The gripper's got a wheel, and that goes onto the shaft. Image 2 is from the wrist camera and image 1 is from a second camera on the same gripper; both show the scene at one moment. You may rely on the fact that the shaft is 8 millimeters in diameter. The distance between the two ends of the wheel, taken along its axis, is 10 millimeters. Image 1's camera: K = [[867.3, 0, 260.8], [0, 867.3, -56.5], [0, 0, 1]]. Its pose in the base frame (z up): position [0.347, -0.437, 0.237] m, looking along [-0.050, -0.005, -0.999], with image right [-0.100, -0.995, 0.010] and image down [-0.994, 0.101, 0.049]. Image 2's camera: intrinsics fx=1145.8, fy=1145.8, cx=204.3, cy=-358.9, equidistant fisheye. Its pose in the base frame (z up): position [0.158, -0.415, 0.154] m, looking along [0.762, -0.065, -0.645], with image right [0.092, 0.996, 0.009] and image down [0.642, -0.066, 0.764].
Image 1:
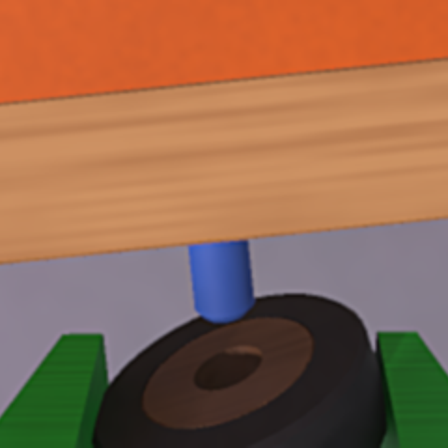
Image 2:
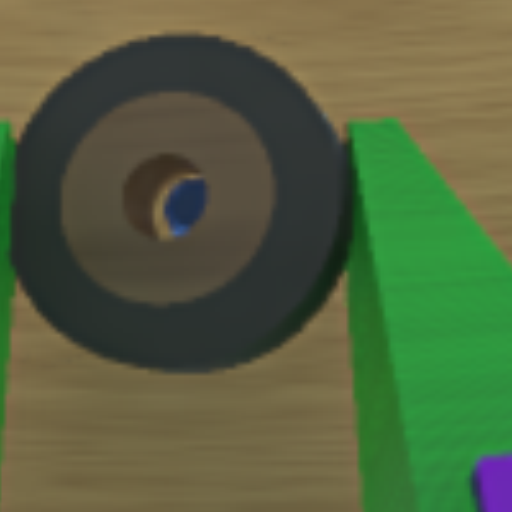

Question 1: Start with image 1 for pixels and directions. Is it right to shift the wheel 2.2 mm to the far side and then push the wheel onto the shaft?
Not yet. Swing the wheel's tail end 12° left, pivoting on its leading end. Then make that move, and push it straight on.
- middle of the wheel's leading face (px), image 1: x=227, y=367
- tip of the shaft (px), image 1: x=225, y=311
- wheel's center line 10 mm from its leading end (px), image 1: x=251, y=438
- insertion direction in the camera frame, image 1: [-0.10, -0.99, -0.05]
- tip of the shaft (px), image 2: x=196, y=206
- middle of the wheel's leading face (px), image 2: x=193, y=214
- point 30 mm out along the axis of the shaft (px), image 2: x=164, y=143
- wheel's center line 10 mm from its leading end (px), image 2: x=164, y=196
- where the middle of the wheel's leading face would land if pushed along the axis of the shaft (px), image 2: x=199, y=224
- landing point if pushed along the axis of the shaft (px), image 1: x=222, y=319
